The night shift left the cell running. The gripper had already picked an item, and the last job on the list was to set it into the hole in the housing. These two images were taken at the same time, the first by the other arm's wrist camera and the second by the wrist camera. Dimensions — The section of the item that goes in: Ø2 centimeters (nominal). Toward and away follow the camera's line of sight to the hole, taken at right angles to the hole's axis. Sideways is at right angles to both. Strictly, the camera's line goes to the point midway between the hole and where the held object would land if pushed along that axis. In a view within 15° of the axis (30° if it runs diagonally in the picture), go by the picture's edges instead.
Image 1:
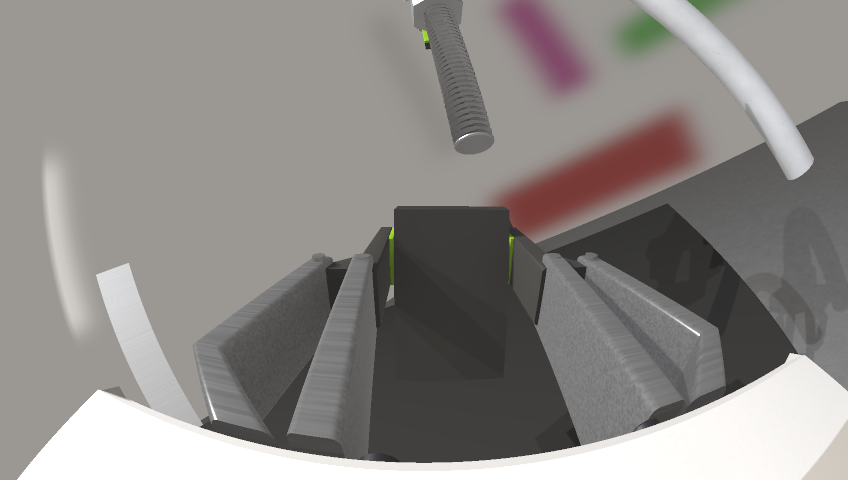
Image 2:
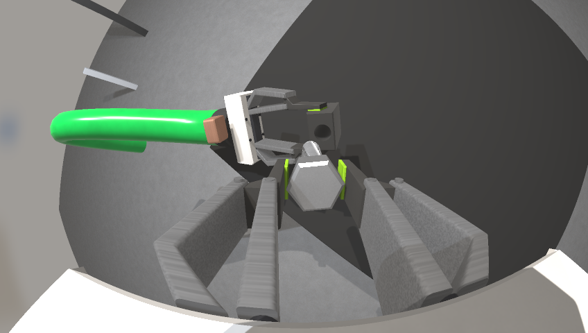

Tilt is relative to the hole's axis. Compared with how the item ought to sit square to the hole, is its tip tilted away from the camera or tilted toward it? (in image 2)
Away from the camera
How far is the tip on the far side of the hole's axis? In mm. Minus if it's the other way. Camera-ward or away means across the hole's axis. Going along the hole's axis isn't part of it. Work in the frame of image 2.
14.2
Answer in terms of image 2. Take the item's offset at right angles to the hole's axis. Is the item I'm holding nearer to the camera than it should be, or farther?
It's farther than it should be.
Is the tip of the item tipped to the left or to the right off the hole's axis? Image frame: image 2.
left
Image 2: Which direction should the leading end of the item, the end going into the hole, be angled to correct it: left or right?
right
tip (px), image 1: [474, 145]
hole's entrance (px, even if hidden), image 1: [450, 209]
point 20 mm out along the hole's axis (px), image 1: [450, 168]
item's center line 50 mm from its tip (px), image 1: [454, 69]
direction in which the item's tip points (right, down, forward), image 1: [0.14, 0.96, -0.23]
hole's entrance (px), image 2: [322, 132]
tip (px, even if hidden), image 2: [310, 149]
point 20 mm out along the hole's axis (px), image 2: [319, 137]
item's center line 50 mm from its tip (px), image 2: [312, 159]
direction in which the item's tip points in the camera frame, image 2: [0.05, -0.27, 0.96]
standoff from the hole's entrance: 29.4 mm
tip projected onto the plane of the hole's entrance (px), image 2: [315, 141]
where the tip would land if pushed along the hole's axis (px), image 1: [475, 207]
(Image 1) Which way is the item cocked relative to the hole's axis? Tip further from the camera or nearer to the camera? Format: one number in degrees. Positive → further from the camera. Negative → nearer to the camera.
-14
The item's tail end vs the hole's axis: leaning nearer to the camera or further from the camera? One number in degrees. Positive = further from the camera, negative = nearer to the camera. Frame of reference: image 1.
14
